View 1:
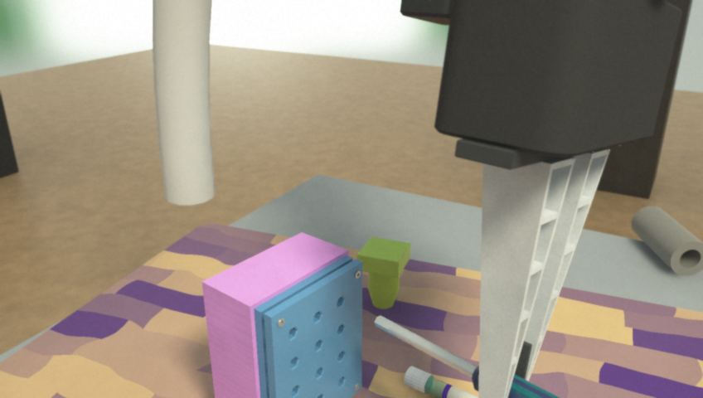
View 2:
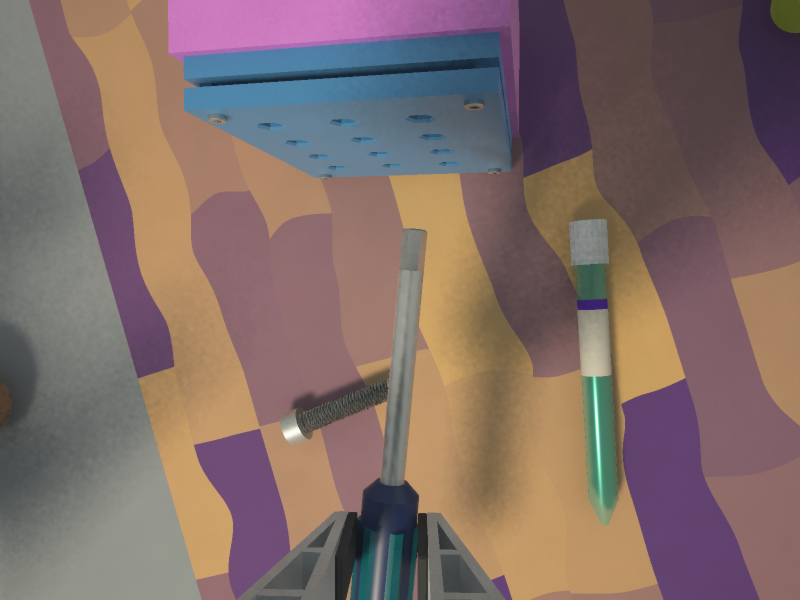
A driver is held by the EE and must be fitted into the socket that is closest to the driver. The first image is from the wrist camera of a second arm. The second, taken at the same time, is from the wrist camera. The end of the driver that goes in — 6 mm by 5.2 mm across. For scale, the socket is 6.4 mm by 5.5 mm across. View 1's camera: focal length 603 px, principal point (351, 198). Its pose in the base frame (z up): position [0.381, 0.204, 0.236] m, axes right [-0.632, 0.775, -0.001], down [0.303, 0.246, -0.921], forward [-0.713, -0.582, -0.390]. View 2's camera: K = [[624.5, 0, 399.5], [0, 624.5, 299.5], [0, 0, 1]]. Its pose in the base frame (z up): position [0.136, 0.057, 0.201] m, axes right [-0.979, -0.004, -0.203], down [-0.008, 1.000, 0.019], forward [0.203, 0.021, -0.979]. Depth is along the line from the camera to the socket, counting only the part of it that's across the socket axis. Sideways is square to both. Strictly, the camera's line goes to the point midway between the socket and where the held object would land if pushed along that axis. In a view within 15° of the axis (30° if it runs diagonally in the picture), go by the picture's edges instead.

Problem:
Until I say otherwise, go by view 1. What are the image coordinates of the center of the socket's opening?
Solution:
(340, 302)

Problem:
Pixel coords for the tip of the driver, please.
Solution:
(377, 320)

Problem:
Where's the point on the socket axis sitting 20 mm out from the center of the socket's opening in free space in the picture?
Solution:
(369, 314)

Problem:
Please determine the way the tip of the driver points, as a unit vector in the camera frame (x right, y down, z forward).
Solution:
[-0.72, -0.27, 0.64]

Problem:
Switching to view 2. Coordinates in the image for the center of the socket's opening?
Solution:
(420, 118)

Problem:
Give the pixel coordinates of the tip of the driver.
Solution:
(415, 229)

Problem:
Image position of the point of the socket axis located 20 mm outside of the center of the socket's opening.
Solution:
(420, 202)

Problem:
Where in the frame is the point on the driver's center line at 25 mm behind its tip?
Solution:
(405, 332)

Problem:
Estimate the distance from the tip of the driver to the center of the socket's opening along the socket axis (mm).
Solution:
27

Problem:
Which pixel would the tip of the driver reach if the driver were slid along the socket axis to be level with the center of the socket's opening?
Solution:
(415, 119)

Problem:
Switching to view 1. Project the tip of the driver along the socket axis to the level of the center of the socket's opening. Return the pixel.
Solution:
(339, 303)

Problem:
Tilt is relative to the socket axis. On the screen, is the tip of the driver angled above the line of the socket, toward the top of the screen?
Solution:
Yes

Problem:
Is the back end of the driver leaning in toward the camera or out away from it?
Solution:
toward

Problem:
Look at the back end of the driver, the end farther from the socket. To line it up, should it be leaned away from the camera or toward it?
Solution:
Away

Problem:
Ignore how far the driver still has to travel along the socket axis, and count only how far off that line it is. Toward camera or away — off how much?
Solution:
1 mm toward the camera.

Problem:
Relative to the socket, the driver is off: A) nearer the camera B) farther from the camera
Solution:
A

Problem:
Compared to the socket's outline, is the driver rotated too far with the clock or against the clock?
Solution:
with

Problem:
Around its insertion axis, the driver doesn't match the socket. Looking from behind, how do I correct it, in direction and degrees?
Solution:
Counter-clockwise by 10°

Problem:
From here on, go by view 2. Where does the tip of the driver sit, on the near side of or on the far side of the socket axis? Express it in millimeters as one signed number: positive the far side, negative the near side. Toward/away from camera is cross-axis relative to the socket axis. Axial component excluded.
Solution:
0

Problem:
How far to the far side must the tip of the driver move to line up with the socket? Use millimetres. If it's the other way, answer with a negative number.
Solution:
0
